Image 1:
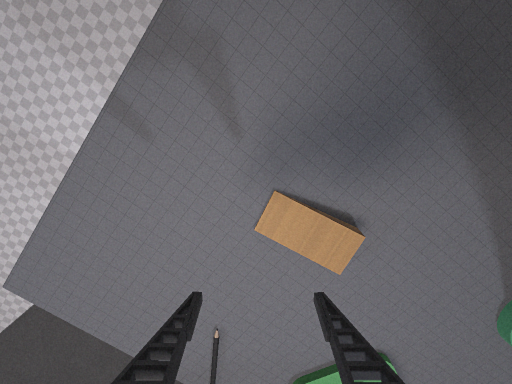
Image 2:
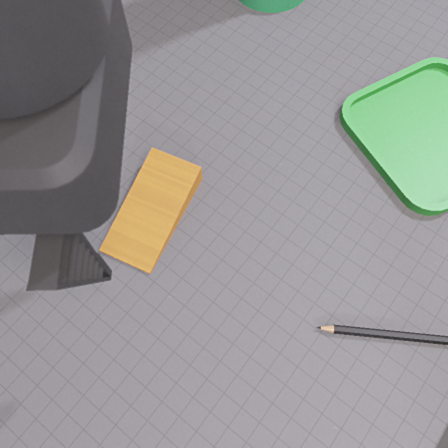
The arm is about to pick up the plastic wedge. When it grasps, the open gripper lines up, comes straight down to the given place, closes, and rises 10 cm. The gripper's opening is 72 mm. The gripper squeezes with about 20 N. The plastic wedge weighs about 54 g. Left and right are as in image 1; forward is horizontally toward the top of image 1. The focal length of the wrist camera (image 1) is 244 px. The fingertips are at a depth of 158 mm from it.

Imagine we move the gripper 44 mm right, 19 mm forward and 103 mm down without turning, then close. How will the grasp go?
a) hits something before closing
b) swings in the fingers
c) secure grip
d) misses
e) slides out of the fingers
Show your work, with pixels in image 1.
Open fingertips: (265, 209) and (336, 209)
Their height above the table: 7 mm
Way in: clear.
The fingers overlap it by 5 mm from their tips.
They meet a corner or a slope.
That's too steep for friction to hold.
Answer: e

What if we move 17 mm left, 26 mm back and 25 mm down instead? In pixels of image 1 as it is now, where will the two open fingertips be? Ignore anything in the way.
(190, 300) and (282, 300)

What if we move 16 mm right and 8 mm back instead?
(227, 306) and (336, 306)

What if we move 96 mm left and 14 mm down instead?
(72, 281) and (173, 281)

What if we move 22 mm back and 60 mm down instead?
(218, 269) and (297, 269)
